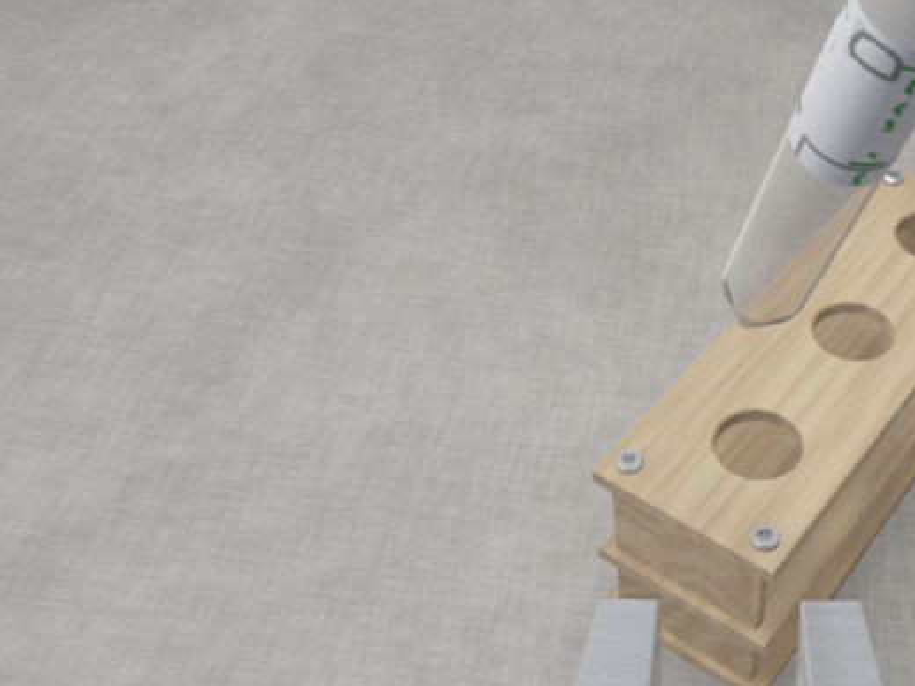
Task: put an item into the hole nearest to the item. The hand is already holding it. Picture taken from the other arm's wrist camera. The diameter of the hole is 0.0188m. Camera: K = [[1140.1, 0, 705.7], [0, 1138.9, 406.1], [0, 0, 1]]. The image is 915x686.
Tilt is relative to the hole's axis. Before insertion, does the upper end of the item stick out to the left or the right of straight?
right

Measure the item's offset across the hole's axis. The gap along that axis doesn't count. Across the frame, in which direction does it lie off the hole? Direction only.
left

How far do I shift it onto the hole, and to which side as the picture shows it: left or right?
4 mm to the right

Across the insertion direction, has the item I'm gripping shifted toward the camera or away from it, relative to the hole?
It has shifted toward the camera.

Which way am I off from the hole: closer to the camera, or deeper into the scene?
Closer to the camera.

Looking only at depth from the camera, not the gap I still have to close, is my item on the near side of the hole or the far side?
It's on the near side.

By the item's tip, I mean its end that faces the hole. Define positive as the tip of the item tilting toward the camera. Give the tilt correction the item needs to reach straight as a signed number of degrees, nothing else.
17
